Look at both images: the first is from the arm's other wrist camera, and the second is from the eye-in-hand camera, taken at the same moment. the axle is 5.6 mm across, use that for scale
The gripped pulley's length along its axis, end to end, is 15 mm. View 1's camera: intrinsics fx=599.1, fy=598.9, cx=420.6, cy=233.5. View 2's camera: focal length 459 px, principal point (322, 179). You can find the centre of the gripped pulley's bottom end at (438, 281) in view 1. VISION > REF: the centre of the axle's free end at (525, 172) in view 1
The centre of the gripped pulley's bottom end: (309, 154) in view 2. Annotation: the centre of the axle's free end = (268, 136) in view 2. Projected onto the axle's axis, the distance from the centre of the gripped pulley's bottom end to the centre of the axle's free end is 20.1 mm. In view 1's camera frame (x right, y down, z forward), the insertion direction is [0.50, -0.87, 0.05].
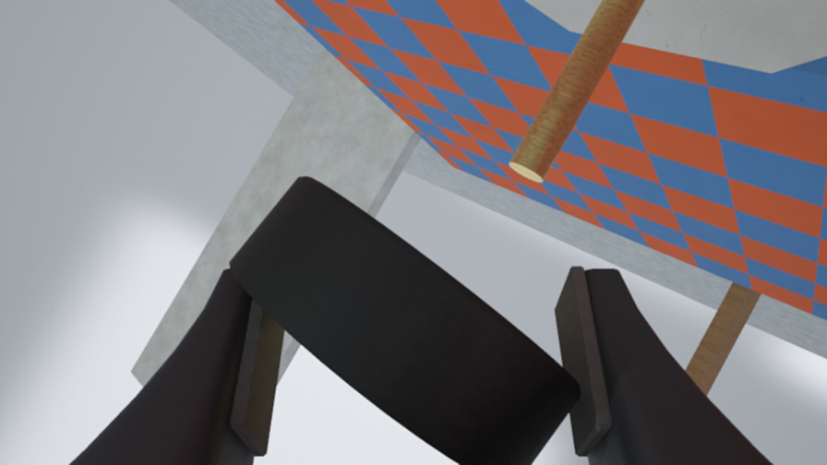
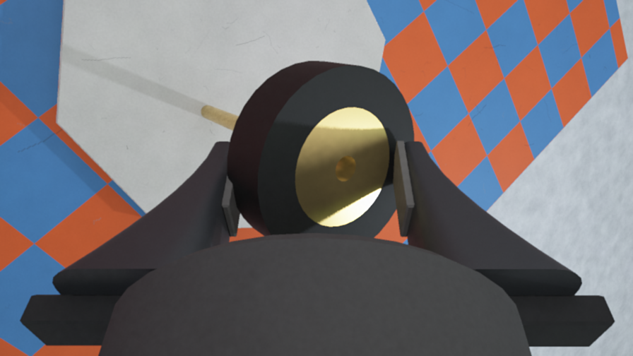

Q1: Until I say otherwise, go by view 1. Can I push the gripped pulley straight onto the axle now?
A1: Not yet. Swing the gripped pulley's back end 8° to the right and 3° further from the camera, pivoting on its leading end. Move the gripped pulley 3.1 mm to the right and 1.9 mm further from the camera. Then guide it straight on.

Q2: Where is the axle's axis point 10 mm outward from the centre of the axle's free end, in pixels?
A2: (492, 231)

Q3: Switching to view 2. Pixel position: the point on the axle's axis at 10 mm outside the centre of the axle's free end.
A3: (282, 142)

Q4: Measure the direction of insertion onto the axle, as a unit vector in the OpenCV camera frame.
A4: [-0.49, -0.24, 0.84]

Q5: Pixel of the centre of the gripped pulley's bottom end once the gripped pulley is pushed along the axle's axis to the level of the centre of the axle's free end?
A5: (278, 141)

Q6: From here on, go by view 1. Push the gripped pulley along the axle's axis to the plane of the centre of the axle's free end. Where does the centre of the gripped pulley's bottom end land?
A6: (508, 159)

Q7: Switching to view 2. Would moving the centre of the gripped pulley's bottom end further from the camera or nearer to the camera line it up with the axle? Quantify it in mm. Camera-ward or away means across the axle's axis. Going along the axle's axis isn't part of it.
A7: 3.6 mm nearer

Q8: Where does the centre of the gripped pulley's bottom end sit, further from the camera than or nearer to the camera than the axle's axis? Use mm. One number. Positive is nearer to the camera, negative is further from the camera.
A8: -3.6
